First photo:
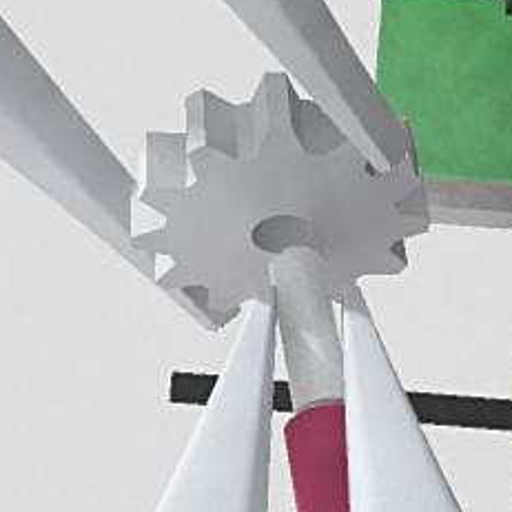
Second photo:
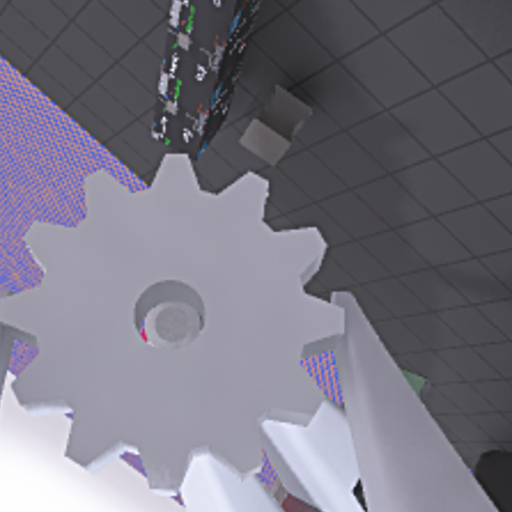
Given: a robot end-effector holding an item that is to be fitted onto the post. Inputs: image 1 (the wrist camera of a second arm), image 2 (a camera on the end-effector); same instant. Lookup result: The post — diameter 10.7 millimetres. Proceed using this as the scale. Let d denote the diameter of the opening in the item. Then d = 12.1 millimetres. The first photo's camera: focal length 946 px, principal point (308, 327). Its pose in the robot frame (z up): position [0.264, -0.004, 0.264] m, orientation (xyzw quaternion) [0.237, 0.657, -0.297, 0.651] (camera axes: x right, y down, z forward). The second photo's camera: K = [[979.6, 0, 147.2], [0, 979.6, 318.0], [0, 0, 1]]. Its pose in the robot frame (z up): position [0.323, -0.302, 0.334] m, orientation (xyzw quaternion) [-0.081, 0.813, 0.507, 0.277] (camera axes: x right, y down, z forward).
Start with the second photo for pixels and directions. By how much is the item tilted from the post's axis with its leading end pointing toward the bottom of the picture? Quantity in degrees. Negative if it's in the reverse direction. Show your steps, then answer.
Leading end at (172, 333)
10 mm back along its center line: (170, 320)
If it were straight, that would be at (172, 326)
The difference has a component of 6.7 px toward the top of the picture
At about 5.76 px/mm, that's 6.7 / 5.76 = 1.2 mm
Its tail end leans asin(1.2 / 10) = 7° that way, so its leading end points toward the bottom of the picture
Answer: 7
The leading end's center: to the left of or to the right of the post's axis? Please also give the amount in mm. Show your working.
Leading end at (172, 333), post at (172, 324)
Gap along the axis ≈ 4.2 mm
Pushed straight on, it lands at (173, 336)
Its miss has a component of 0.7 px right
Scale that way ≈ 5.36 px/mm
Offset = 0.7 / 5.36 = 0.1 mm
Answer: 0.1 mm right
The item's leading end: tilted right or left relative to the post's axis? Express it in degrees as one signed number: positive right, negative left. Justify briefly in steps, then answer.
Leading end at (172, 333)
10 mm back along its center line: (170, 320)
If it were straight, that would be at (172, 326)
The difference has a component of 1.7 px left
At about 5.81 px/mm, that's 1.7 / 5.81 = 0.3 mm
Its tail end leans asin(0.3 / 10) = 2° that way, so its leading end points right
Answer: 2
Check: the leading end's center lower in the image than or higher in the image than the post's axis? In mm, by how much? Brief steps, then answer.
Leading end at (172, 333), post at (172, 324)
Gap along the axis ≈ 4.2 mm
Pushed straight on, it lands at (173, 336)
Its miss has a component of 11.7 px toward the bottom of the picture
Scale that way ≈ 5.32 px/mm
Offset = 11.7 / 5.32 = 2.2 mm
Answer: 2.2 mm lower
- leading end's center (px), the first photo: (282, 234)
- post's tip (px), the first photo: (294, 255)
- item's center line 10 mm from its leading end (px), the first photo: (278, 195)
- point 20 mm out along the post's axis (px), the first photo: (279, 172)
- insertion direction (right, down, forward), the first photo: [0.17, 0.88, -0.45]
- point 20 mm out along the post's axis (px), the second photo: (170, 309)
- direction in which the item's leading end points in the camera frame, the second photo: [0.07, 0.25, 0.97]
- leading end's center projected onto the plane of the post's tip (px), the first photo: (285, 252)
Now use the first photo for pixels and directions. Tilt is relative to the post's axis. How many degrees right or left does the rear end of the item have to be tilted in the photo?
4° left.
